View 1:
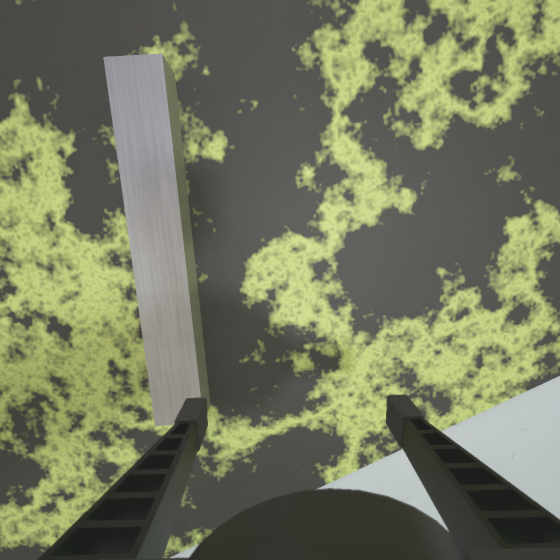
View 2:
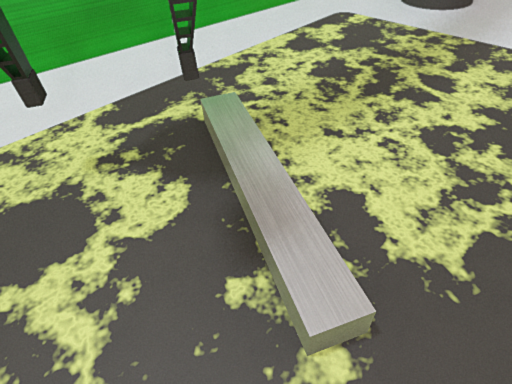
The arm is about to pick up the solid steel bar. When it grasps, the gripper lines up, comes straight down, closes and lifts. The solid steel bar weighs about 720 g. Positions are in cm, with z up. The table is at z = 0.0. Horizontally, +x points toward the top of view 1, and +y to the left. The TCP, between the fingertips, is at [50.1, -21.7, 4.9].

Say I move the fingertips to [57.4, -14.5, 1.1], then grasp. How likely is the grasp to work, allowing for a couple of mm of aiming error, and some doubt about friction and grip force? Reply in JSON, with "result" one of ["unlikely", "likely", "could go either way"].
{"result": "likely"}

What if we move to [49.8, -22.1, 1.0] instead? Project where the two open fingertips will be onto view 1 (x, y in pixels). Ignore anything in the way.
[229, 377] and [368, 375]

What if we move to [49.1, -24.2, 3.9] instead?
[264, 420] and [428, 417]

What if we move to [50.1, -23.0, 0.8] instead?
[246, 371] and [384, 369]

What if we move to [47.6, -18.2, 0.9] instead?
[164, 412] and [300, 410]

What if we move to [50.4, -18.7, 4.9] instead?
[140, 406] and [320, 403]
